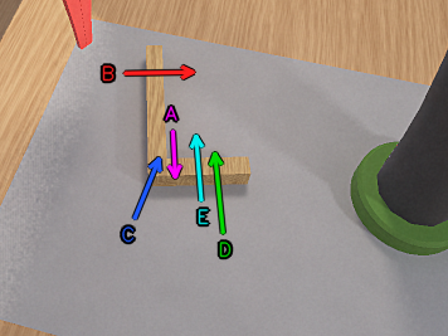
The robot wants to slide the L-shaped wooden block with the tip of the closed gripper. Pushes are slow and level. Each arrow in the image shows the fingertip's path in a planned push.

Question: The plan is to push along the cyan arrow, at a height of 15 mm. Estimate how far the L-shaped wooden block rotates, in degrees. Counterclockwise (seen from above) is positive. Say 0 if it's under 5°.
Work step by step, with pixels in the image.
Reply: The push goes from [201, 200] to [196, 136].
In the image, it goes mostly up.
The center of mass is at [171, 129].
The push's line passes right of the center of mass.
Pushing up, right of the center of mass, turns it counterclockwise.
Answer: 15
